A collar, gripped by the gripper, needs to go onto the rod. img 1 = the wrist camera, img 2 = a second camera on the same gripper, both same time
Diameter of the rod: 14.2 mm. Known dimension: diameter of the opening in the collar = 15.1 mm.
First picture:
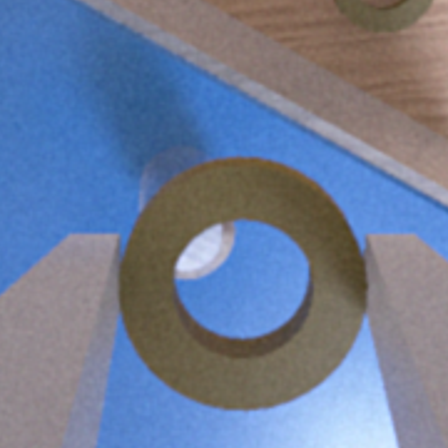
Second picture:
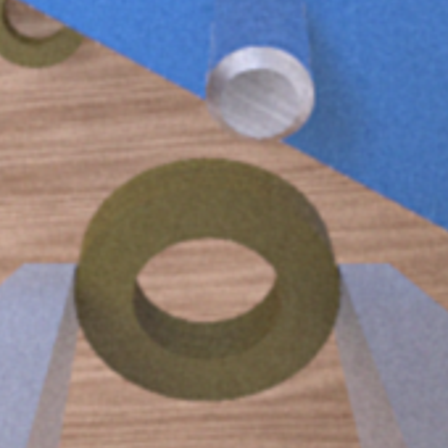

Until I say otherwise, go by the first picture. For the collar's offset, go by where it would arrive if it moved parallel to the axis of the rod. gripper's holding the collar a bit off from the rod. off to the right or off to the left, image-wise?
to the right
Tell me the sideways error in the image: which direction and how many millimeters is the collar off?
Right, 6 mm
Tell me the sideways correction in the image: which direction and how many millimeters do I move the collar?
Left, 6 mm
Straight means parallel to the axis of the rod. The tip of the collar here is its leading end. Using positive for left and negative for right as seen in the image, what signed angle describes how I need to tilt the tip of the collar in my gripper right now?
4°
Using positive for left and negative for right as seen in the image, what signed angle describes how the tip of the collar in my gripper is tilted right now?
-4°
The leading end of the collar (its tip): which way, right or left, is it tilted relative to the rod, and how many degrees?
Right, 4°
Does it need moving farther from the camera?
Yes.
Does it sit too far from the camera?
No.
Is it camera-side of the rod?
Yes.
